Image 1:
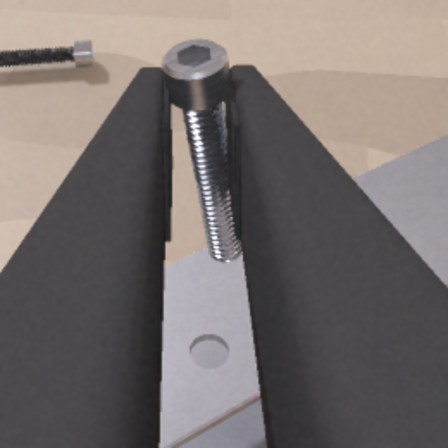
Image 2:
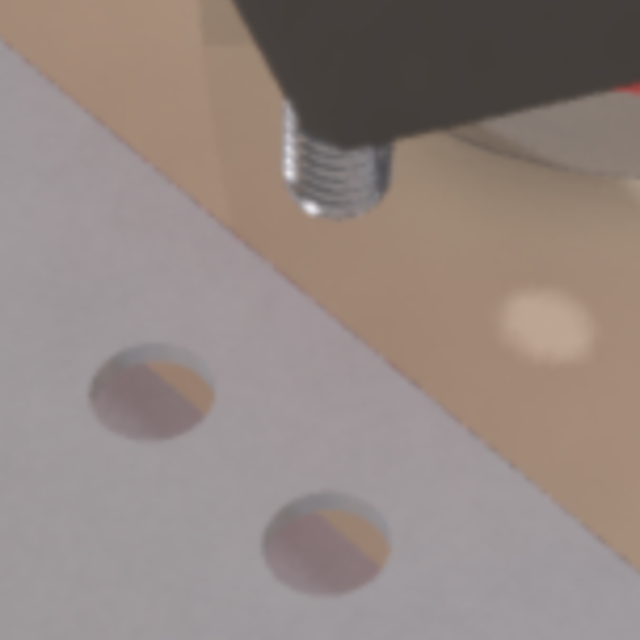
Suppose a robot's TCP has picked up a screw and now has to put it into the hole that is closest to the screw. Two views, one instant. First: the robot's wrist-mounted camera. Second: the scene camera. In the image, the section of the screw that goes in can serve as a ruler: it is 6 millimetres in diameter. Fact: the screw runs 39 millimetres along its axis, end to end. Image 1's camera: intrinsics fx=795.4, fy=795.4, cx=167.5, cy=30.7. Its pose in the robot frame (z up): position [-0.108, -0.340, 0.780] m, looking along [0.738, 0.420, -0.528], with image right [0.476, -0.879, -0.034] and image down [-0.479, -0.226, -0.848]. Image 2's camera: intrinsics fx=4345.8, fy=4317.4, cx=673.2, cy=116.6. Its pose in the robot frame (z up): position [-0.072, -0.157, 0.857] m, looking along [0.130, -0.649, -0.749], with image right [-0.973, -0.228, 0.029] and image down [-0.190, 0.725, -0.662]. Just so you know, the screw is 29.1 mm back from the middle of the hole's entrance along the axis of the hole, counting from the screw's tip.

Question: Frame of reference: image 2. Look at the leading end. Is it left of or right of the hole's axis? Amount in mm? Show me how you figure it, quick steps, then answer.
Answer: Leading end at x=337, y=176, hole at x=326, y=543
Gap along the axis ≈ 29.1 mm
Pushed straight in, it lands at x=352, y=498
Its miss has a component of 27.4 px right
Scale that way ≈ 17.25 px/mm
Offset = 27.4 / 17.25 = 1.6 mm
Final answer: 1.6 mm right

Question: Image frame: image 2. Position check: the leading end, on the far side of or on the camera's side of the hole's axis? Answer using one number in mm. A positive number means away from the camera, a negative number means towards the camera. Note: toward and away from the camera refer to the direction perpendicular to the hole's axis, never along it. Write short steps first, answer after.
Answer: Image 2: leading end at x=337, y=176, hole at x=326, y=543
Image 1: leading end at x=225, y=249, hole at x=209, y=351
Let g be the gap along the axis, d the offset away from image 2's camera, and s the offset to the right in image 2
s ≈ 1.6 mm
In image 2 it looks 19.6 mm out along the axis: 0.59 g + 0.81 d = 19.6
In image 1 it looks 2.9 mm across the axis (right is positive): 0.99 d - 0.14 s = 2.9
Solving: g = 28.9 mm, d = 3.2 mm
Final answer: 3.2
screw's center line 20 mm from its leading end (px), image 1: x=210, y=158
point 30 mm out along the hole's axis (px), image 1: x=208, y=236
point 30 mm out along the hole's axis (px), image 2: x=309, y=211
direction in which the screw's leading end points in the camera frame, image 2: [-0.08, 0.57, 0.82]
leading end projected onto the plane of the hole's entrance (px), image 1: x=225, y=360

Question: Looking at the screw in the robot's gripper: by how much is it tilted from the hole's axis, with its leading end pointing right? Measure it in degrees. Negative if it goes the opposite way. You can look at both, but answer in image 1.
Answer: 7

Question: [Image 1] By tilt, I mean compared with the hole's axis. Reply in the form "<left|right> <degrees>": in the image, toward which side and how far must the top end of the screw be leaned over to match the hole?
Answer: right 7
